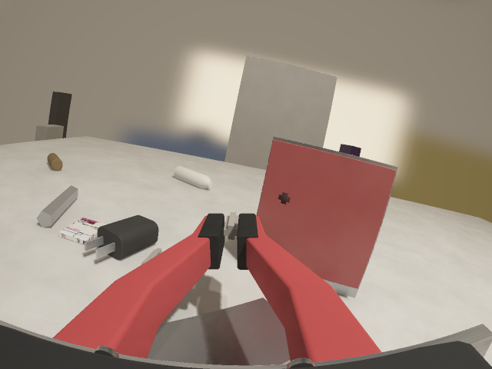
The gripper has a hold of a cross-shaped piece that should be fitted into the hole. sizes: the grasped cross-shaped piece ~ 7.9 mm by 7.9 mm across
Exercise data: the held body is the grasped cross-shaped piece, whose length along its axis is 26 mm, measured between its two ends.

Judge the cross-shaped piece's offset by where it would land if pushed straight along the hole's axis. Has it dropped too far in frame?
Yes
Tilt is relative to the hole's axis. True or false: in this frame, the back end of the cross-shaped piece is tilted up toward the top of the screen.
False
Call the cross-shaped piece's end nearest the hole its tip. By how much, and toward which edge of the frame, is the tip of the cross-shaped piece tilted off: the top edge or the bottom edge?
4° toward the top edge
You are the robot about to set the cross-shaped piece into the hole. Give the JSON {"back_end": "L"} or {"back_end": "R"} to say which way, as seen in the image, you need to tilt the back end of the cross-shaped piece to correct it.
{"back_end": "L"}
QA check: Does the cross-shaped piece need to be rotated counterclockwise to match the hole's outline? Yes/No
No
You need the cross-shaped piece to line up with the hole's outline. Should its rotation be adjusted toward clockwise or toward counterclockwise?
It should be adjusted toward clockwise.
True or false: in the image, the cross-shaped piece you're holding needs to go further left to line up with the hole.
False
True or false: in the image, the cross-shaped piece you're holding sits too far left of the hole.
True
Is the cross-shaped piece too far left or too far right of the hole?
left
